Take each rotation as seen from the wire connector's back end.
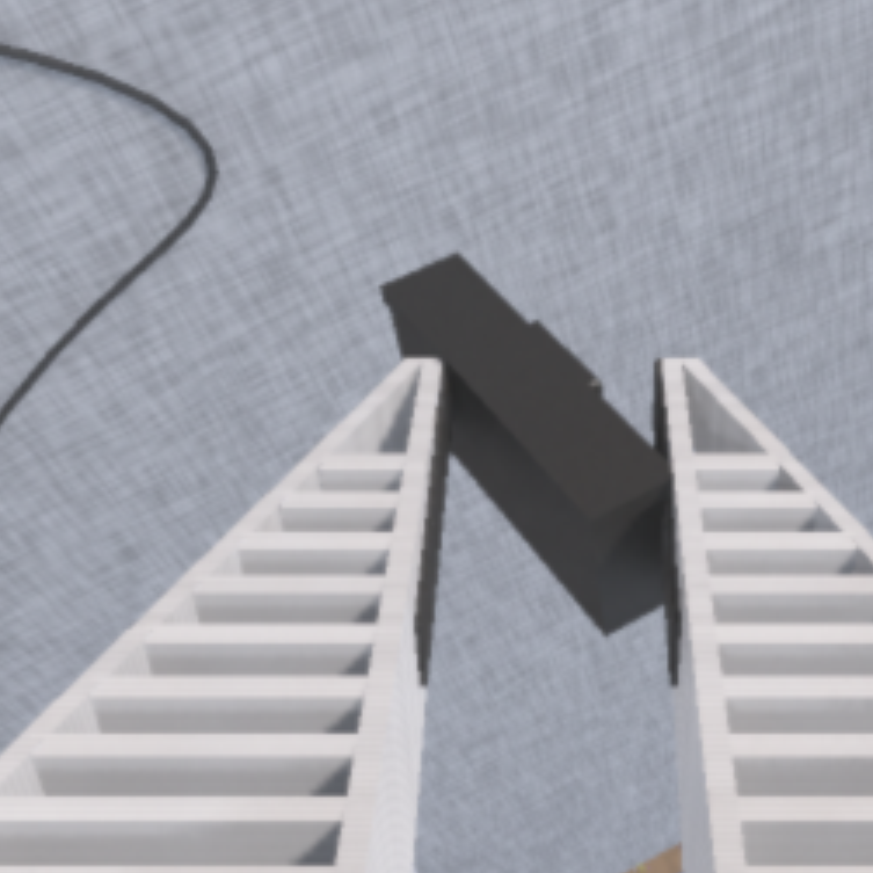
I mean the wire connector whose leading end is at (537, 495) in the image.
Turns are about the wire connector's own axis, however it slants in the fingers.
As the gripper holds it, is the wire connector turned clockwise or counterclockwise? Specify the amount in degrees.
31° counterclockwise
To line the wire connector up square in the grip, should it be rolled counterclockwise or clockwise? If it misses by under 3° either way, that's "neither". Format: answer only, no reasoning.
Clockwise
